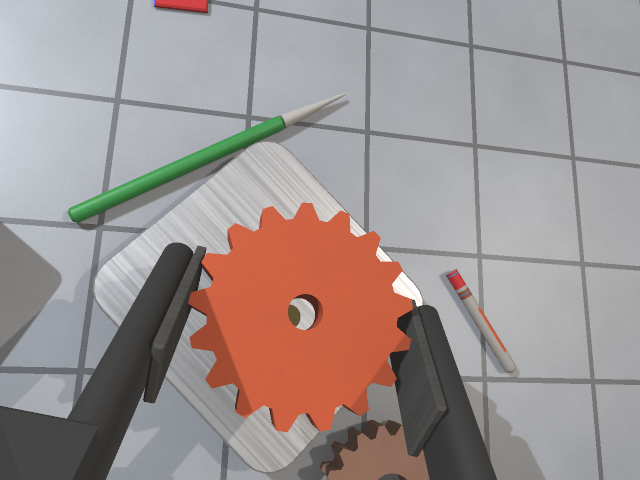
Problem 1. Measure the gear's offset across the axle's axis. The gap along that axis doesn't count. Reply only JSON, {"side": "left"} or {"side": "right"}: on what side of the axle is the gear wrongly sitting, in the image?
{"side": "right"}
